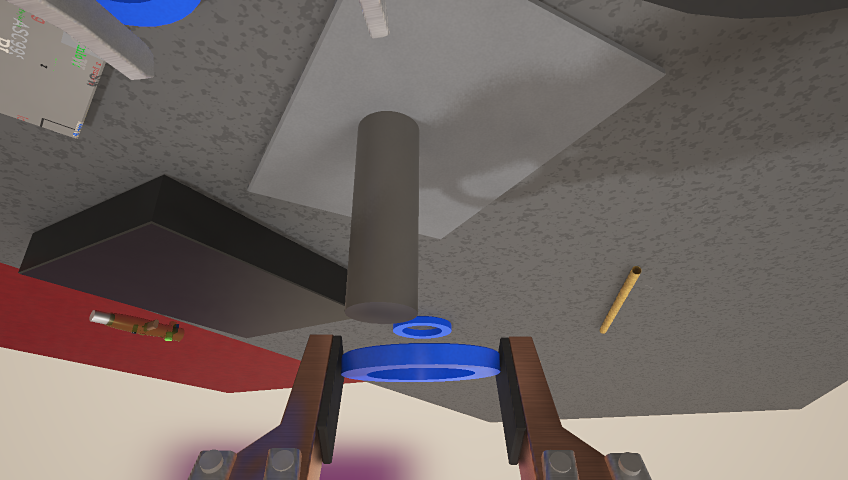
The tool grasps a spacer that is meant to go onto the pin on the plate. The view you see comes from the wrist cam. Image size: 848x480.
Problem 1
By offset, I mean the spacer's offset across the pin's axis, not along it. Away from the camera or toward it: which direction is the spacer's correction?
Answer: Toward the camera.

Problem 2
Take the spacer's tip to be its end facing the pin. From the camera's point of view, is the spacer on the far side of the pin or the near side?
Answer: The far side

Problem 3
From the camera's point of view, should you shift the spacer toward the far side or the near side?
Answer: The near side

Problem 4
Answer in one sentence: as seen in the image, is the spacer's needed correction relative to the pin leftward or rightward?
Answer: Its needed correction is leftward.

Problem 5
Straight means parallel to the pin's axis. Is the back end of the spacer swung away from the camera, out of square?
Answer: Yes

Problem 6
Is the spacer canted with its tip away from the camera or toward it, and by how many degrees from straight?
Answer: Tip toward the camera, 5°

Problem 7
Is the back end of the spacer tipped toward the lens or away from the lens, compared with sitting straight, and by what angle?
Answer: Away from the lens, 5°
